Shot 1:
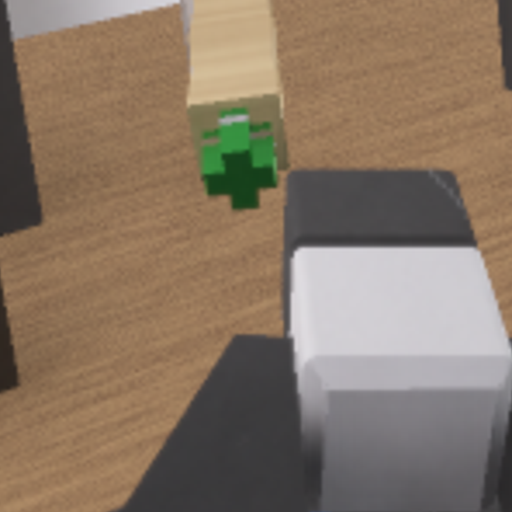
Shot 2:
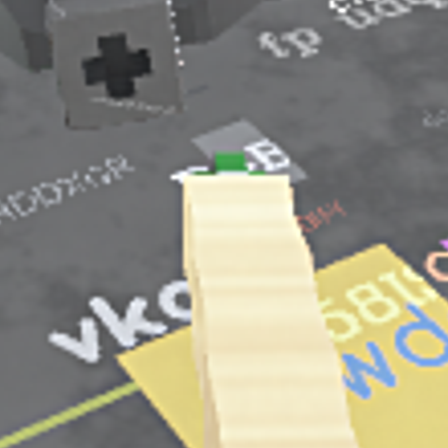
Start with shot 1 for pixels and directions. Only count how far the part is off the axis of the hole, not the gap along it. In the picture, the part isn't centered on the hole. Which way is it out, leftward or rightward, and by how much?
Leftward, 11.0 mm
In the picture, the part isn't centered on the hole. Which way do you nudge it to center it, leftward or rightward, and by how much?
Rightward, 11.0 mm
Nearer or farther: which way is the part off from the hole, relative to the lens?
Farther
